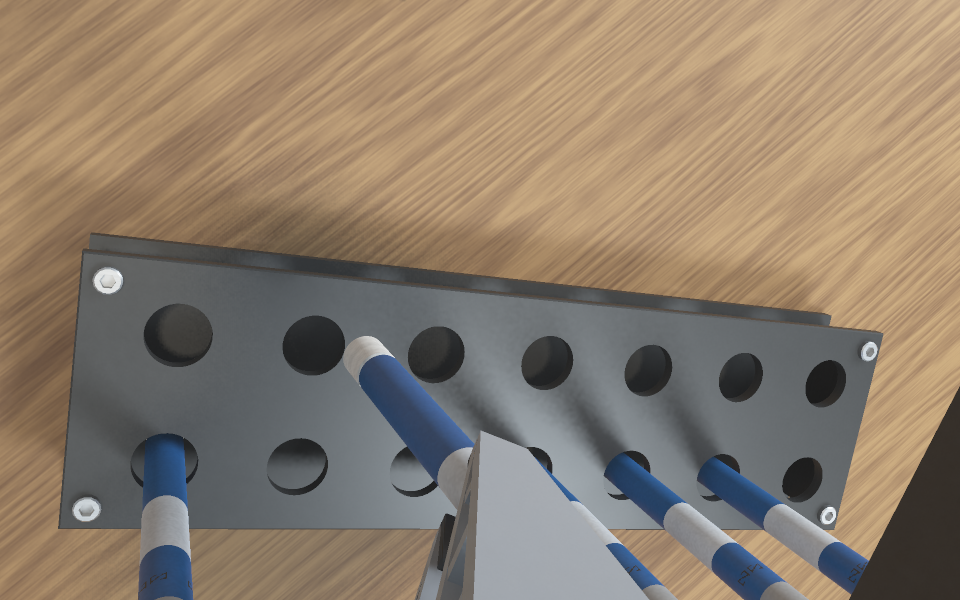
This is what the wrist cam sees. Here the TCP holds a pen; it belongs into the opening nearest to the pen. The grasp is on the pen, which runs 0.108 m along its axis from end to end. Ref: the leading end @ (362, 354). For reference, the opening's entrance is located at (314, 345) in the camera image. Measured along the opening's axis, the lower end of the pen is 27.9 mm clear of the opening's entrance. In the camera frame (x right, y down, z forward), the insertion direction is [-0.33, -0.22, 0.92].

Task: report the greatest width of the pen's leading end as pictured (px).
33
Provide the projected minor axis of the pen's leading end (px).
28
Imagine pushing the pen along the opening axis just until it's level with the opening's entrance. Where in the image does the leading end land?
(337, 320)
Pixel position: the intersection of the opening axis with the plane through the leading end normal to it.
(335, 382)
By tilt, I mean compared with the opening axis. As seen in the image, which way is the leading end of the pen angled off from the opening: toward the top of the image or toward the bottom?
top
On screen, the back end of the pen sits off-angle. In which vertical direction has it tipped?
Down
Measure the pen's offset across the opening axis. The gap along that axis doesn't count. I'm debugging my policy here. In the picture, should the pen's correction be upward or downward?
Downward
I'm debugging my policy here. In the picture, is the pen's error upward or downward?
Upward
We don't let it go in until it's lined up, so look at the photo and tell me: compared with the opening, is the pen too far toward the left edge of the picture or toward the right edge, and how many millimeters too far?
Toward the right edge, 5.6 mm
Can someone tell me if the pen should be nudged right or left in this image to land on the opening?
It should be nudged left.
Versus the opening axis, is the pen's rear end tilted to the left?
no
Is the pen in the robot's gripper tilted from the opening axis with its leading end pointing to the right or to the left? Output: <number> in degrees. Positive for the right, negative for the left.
-7
